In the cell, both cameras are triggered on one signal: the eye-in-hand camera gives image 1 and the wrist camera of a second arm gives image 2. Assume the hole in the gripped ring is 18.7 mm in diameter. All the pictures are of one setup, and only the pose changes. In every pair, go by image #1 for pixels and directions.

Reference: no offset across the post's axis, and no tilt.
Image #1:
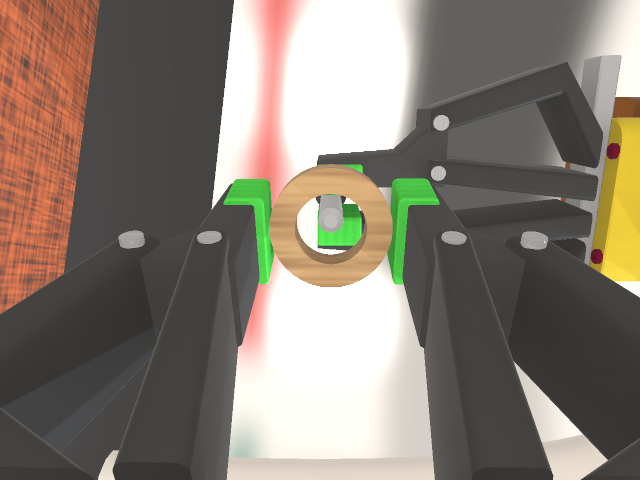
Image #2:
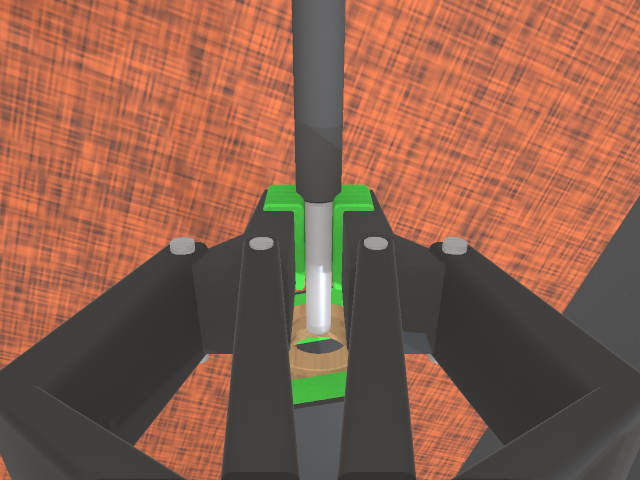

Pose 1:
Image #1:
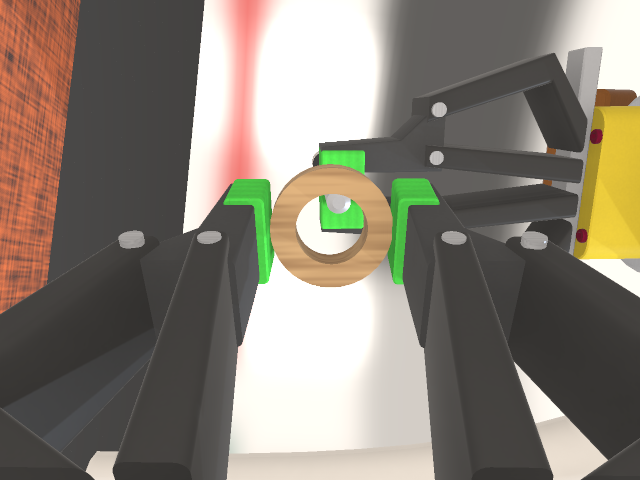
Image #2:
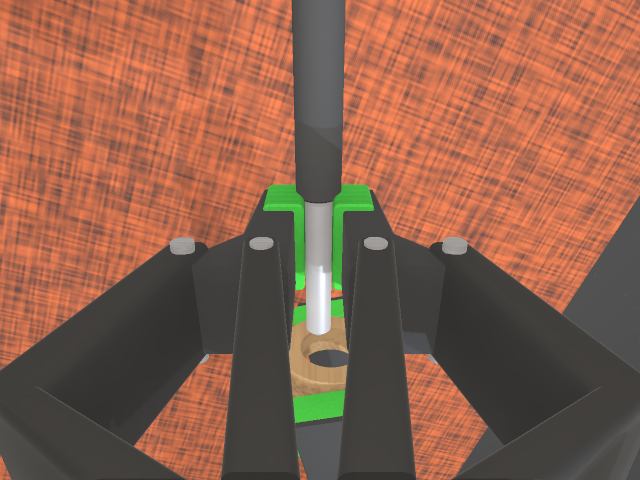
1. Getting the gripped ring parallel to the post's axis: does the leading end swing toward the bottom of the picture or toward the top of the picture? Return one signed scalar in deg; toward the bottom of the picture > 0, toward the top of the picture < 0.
0
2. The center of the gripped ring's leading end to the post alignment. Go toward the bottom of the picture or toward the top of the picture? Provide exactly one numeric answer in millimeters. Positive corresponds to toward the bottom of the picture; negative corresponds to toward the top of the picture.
-3.7
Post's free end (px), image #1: [339, 202]
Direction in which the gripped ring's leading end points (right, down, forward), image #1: [-0.03, -0.26, 0.96]

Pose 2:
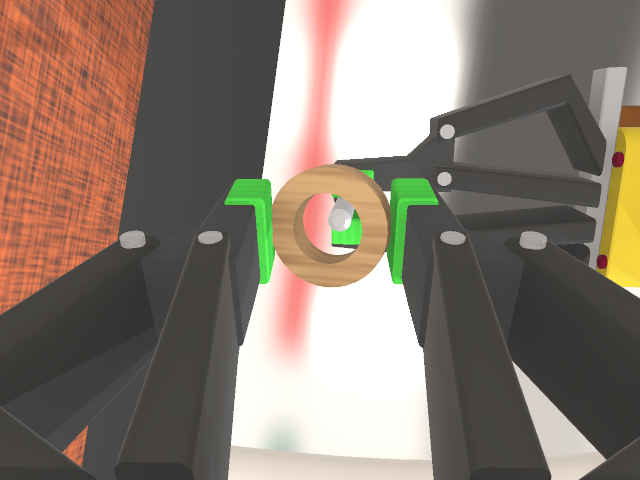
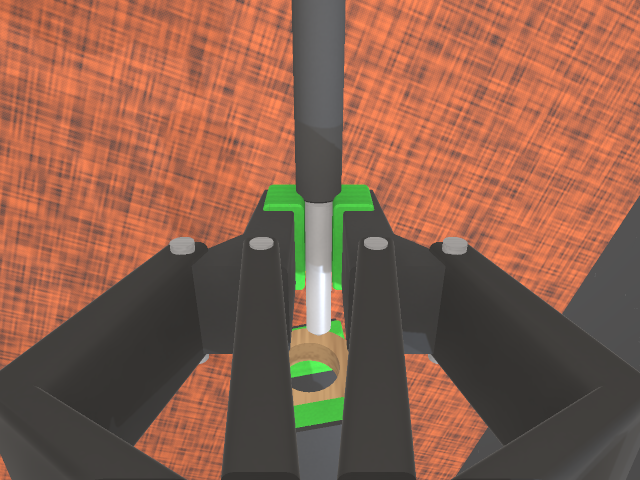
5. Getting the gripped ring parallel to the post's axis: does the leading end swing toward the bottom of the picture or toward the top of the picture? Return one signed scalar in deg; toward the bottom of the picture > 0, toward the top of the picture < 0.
-1
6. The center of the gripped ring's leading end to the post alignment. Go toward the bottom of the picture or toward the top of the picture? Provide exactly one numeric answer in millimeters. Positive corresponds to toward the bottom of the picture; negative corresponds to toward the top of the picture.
2.8
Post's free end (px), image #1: [339, 221]
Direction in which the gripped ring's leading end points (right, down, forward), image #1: [0.29, -0.24, 0.93]

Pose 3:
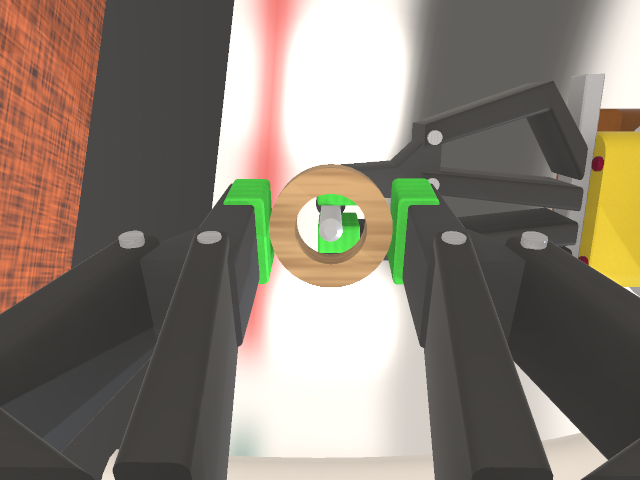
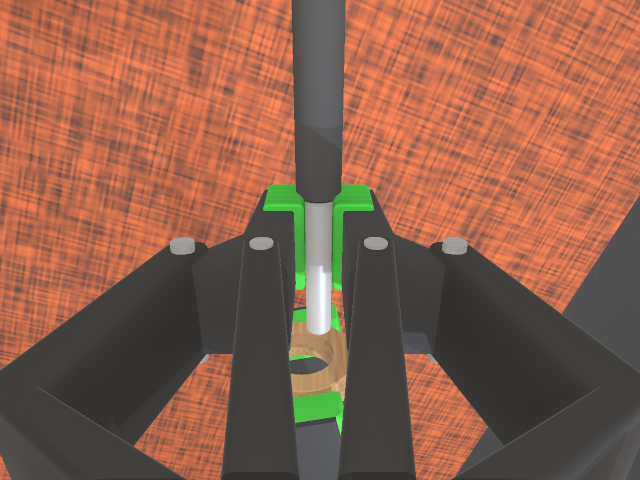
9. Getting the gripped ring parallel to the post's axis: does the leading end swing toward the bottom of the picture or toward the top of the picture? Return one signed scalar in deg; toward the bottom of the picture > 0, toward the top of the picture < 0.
0
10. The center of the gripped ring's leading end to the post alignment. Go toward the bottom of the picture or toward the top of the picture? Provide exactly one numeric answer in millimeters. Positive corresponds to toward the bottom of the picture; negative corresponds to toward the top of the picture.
4.8
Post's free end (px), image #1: [330, 231]
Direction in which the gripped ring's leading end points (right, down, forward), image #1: [0.03, -0.27, 0.96]
